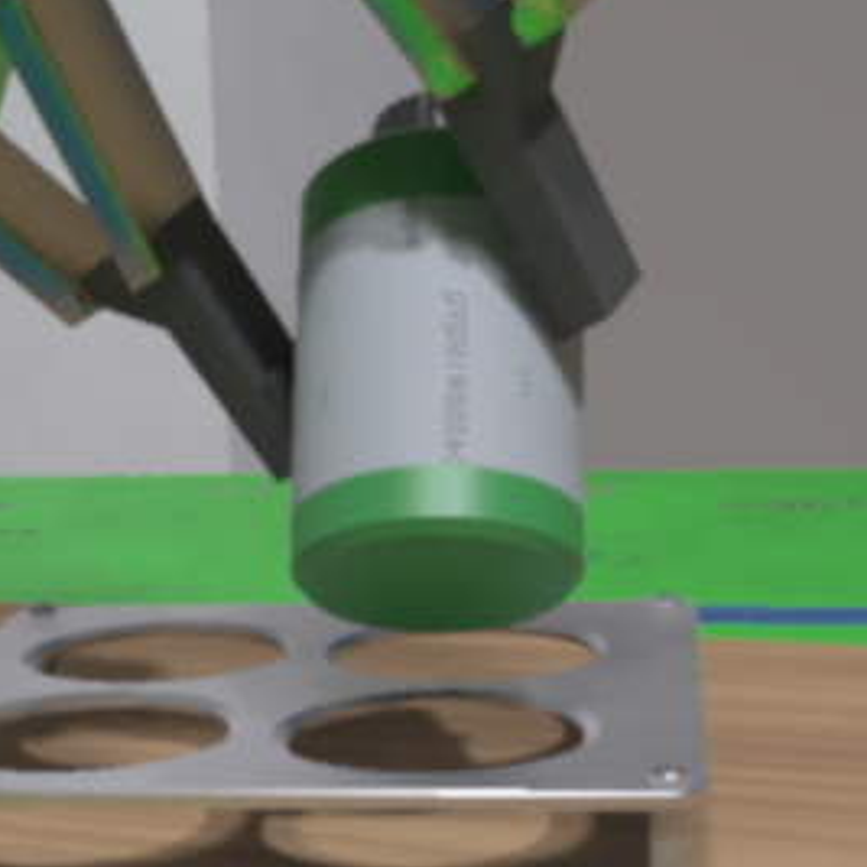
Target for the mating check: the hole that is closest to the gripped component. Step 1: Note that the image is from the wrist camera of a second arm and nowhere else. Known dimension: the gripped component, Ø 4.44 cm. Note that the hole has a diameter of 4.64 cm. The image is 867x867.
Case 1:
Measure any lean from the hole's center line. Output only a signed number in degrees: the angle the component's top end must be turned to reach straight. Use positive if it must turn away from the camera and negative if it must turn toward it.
-33
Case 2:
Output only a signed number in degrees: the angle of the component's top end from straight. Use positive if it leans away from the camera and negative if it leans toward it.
33
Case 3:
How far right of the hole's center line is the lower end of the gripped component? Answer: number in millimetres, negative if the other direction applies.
1
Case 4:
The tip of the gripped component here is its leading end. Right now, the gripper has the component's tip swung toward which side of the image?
Left
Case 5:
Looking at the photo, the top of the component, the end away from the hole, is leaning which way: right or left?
right
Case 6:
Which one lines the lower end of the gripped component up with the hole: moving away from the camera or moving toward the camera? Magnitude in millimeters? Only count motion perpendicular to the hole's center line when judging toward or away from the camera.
0 mm
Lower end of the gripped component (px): [436, 587]
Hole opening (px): [434, 728]
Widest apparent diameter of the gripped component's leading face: 268 px
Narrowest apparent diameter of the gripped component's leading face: 99 px
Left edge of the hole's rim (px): [285, 732]
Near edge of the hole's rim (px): [435, 769]
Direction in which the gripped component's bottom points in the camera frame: [-0.03, 0.97, -0.23]
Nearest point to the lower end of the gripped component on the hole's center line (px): [431, 586]
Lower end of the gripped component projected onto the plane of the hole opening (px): [439, 729]
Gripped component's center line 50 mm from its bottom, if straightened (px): [429, 241]
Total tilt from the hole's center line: 33 degrees
